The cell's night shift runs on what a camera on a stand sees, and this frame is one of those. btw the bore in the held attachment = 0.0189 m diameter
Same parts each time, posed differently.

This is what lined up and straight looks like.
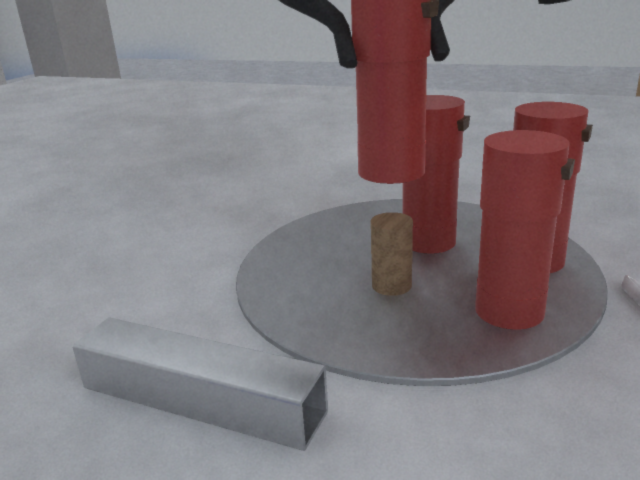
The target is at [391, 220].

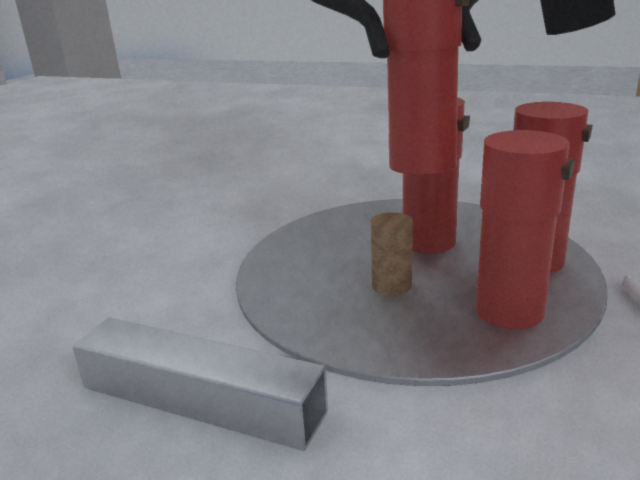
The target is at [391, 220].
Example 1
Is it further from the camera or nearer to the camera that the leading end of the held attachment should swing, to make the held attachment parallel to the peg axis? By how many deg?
4° further
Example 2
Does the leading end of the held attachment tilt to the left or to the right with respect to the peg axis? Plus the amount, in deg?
1° right
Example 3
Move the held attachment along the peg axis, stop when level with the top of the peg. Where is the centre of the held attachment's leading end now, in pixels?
[421, 219]
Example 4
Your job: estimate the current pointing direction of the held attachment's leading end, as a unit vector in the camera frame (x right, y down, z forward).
[0.07, 0.93, 0.36]

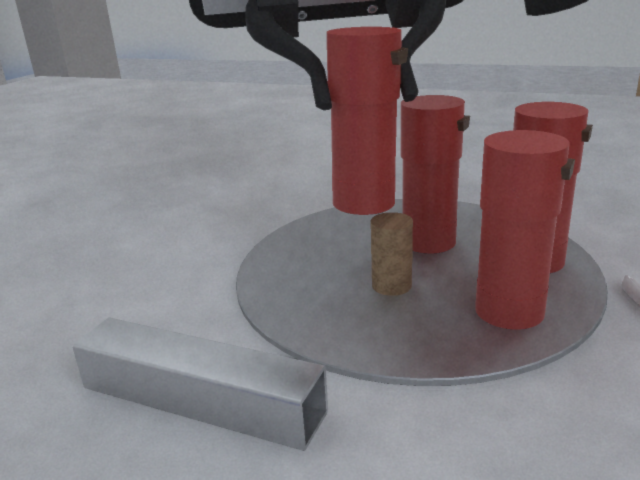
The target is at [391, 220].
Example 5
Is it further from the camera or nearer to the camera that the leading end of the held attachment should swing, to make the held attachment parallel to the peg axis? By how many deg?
0°
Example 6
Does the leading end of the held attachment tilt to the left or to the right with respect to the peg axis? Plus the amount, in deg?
1° left
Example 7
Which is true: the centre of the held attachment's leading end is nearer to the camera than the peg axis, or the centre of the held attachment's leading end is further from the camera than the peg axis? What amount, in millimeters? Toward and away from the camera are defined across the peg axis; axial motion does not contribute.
9 mm further
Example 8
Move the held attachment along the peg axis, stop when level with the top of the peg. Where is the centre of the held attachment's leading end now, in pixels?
[363, 213]
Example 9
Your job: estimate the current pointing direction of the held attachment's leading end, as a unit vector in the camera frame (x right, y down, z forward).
[0.03, 0.90, 0.43]

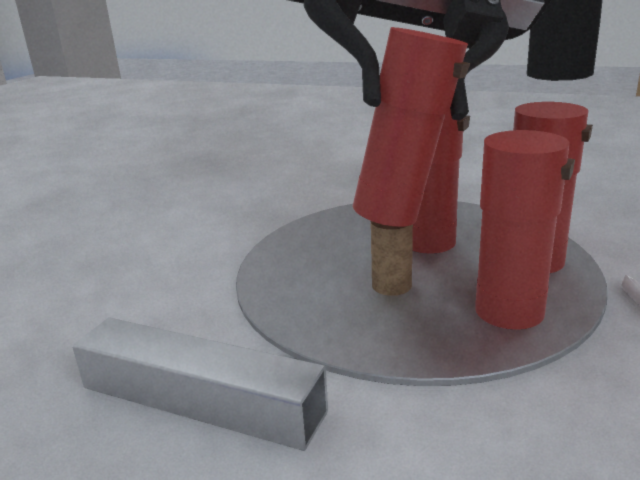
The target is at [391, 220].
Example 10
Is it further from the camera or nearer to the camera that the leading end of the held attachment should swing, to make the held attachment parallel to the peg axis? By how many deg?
3° further
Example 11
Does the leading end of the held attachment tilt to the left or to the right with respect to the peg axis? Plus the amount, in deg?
14° left
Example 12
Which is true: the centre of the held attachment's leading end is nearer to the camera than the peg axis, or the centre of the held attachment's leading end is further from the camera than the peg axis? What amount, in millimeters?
4 mm nearer
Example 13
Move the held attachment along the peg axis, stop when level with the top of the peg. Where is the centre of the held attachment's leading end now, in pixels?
[384, 224]
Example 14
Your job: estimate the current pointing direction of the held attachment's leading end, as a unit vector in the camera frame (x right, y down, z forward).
[-0.19, 0.89, 0.41]

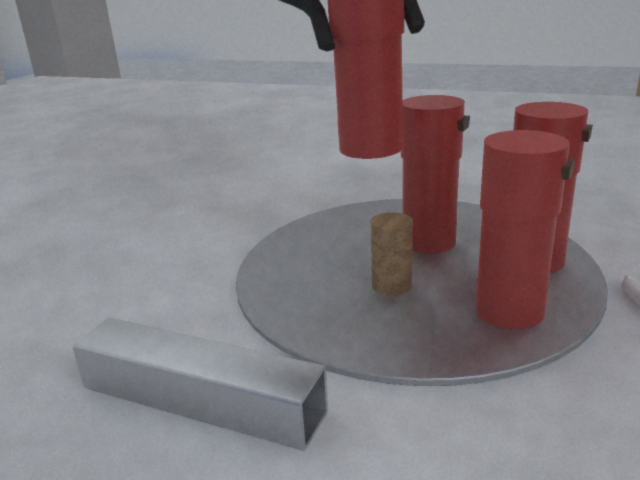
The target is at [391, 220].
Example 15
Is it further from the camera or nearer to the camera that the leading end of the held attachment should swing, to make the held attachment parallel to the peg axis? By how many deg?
1° nearer
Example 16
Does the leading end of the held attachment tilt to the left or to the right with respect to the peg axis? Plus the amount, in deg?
1° right
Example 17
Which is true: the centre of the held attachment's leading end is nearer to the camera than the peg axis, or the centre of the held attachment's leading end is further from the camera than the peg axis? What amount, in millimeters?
11 mm further
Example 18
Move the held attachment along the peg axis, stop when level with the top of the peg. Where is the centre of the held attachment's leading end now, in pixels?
[372, 210]
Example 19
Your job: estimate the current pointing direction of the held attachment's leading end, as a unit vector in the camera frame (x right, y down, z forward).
[0.07, 0.89, 0.44]

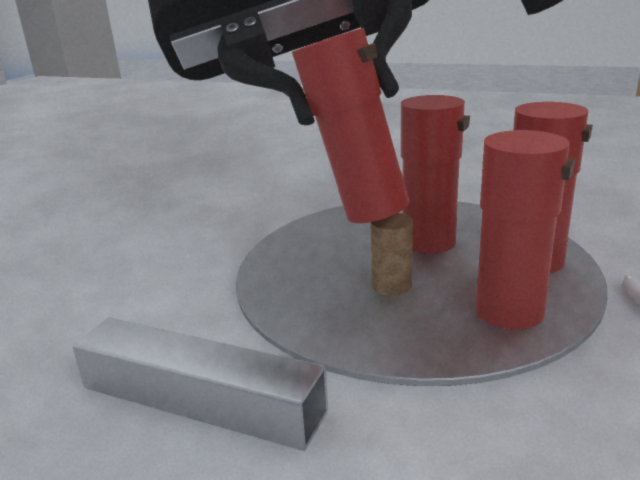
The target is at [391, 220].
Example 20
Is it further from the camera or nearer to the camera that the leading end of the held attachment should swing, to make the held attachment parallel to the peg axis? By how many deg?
5° further
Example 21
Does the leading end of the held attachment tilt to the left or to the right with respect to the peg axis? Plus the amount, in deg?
15° right
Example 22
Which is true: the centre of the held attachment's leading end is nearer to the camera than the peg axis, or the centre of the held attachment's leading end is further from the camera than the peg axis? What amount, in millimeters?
1 mm nearer
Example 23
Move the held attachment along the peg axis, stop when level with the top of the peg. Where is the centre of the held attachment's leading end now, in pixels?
[378, 221]
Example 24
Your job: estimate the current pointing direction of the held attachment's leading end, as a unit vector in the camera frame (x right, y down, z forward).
[0.30, 0.90, 0.32]

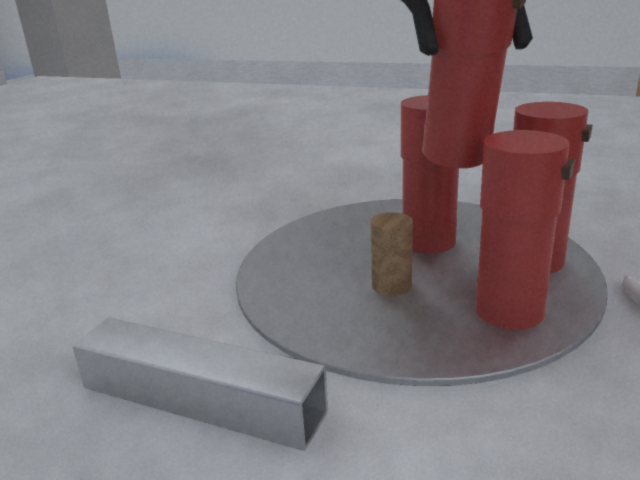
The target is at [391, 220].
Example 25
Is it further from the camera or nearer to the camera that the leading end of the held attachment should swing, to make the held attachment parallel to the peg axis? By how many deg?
10° nearer
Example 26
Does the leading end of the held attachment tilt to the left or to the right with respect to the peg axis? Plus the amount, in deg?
4° left
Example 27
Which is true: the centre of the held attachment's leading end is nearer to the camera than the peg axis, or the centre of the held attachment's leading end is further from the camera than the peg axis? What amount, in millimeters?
9 mm further
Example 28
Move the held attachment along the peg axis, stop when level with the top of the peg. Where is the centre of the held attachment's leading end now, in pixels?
[452, 212]
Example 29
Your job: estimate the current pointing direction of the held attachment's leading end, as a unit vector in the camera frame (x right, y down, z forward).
[0.02, 0.80, 0.60]

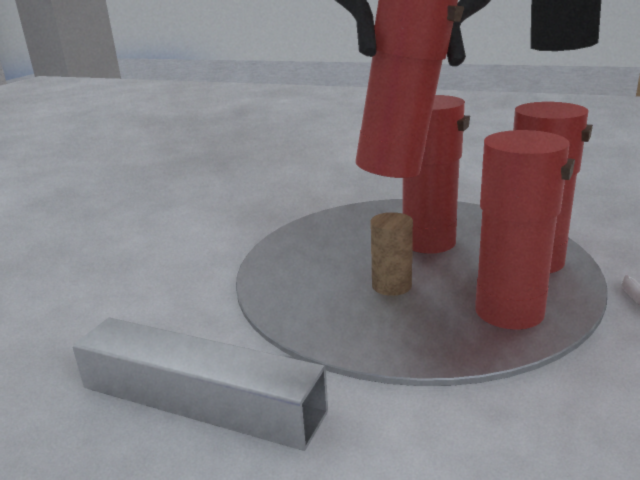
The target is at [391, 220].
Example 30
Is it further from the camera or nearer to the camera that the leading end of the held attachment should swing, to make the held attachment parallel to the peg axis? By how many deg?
2° further
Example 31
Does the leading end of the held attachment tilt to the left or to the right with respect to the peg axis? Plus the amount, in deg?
10° left
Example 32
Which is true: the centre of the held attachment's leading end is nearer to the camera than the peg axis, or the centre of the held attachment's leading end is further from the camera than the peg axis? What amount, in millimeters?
4 mm further
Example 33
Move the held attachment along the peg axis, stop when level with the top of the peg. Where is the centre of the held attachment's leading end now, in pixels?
[387, 216]
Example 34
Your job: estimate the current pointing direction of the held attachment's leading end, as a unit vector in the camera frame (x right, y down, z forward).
[-0.13, 0.90, 0.41]
